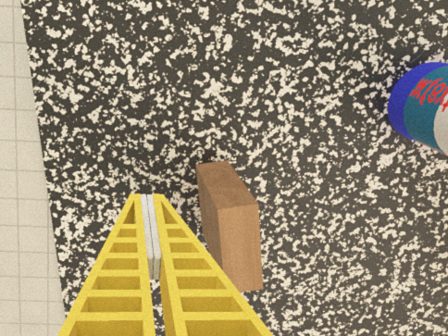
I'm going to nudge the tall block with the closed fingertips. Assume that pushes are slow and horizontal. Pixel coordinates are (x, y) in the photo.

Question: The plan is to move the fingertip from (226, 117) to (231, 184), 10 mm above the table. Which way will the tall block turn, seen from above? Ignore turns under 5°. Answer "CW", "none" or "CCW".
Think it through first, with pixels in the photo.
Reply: In the photo, it goes mostly down.
The center of mass is at (226, 221). Projected to the push's height, it's at (218, 205).
The push's line passes right of the center of mass.
Pushing down, right of the center of mass, turns it clockwise.
Answer: CW
